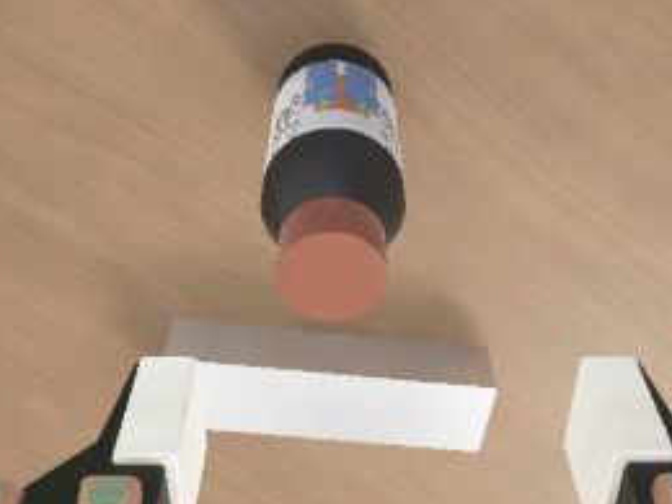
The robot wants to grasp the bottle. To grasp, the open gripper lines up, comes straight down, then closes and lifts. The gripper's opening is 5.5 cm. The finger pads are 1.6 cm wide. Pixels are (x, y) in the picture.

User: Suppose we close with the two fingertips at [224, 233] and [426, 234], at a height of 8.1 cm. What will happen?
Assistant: It's held firmly, and lifts cleanly.
